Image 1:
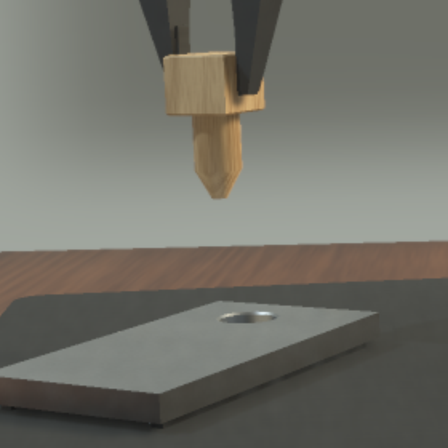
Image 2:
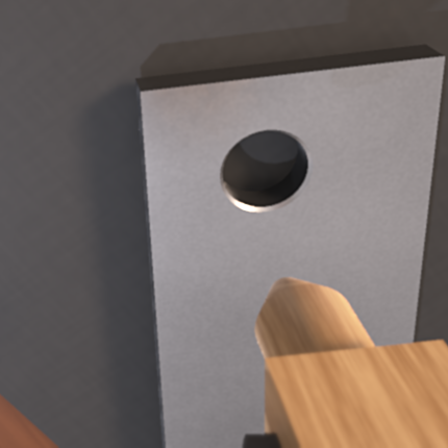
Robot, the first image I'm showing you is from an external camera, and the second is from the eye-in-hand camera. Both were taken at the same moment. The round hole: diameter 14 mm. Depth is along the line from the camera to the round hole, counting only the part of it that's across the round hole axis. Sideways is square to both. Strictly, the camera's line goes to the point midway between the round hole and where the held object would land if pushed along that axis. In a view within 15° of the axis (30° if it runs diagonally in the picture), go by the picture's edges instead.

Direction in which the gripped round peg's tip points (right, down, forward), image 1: [0.04, 1.00, 0.08]
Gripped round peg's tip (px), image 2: (285, 289)
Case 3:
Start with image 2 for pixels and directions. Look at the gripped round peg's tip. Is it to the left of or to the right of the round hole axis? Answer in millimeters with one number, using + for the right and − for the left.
-5.7
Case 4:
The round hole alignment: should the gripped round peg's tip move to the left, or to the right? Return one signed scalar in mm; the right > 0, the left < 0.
5.7
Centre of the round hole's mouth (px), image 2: (266, 171)
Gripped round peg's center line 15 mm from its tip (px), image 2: (327, 372)
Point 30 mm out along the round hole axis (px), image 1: (242, 193)
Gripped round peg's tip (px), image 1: (219, 198)
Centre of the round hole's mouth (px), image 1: (247, 317)
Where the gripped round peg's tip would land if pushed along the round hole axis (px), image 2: (230, 181)
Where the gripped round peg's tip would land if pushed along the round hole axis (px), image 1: (225, 316)
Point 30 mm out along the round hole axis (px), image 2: (334, 281)
